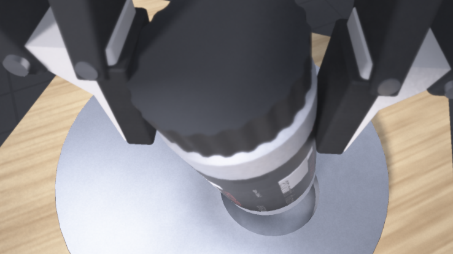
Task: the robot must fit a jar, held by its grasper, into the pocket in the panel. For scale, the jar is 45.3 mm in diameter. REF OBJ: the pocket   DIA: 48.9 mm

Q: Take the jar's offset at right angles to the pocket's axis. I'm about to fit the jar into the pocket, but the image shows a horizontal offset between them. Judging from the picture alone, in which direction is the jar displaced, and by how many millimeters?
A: Left, 4.0 mm.
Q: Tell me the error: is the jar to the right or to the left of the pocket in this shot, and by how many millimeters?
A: To the left, 4.0 millimeters
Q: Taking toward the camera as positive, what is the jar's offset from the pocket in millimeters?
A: -4.7 mm
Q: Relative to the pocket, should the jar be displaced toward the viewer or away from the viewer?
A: Toward the viewer
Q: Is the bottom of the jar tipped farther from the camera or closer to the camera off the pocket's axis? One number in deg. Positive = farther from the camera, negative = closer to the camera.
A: 11
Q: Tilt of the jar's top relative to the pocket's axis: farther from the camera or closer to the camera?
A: Closer
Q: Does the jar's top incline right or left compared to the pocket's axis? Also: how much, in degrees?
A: 13 degrees left
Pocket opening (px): (270, 186)
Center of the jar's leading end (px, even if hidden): (266, 168)
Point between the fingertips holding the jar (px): (236, 119)
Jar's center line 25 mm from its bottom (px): (257, 147)
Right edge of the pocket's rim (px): (318, 201)
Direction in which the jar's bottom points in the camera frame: [0.24, 0.35, 0.90]
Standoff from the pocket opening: 8.1 mm
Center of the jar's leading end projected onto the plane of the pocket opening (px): (264, 175)
